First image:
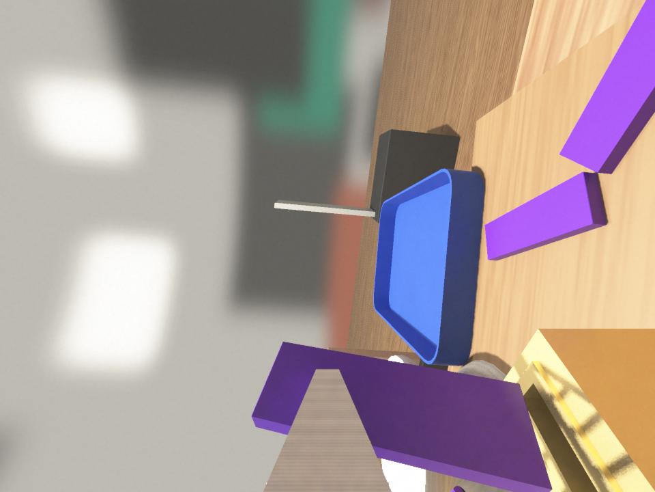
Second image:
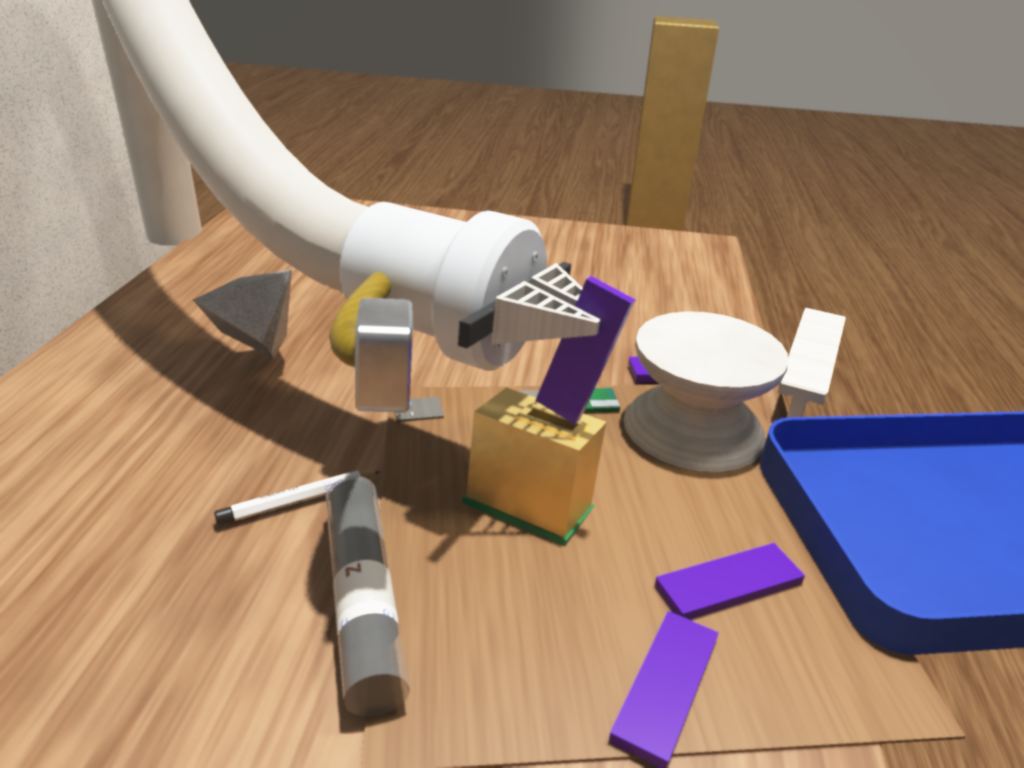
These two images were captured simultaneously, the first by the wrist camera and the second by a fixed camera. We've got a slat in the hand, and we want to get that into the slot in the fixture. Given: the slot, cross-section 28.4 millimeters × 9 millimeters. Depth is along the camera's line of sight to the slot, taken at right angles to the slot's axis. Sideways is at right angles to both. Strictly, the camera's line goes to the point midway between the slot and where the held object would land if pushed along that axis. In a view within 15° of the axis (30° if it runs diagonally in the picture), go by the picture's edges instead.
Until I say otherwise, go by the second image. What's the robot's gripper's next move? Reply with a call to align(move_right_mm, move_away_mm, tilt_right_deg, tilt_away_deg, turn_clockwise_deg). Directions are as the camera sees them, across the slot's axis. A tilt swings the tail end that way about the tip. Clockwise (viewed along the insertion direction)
align(-2.0, 0.6, -13, 2, 1)
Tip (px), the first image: (529, 435)
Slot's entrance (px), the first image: (556, 443)
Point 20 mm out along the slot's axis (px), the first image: (482, 443)
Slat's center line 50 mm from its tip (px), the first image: (349, 397)
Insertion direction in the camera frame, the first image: [1.00, 0.00, 0.00]
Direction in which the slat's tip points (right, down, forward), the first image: [0.97, 0.10, -0.21]
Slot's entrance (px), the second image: (552, 419)
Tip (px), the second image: (557, 410)
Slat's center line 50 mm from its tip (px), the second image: (591, 334)
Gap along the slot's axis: 6.0 mm
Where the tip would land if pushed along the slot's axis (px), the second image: (555, 420)
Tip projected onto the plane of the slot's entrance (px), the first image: (551, 435)
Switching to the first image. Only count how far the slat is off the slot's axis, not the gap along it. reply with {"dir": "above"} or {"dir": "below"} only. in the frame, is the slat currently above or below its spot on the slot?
{"dir": "above"}
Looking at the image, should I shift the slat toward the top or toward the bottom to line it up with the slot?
Shift it toward the bottom of the image.
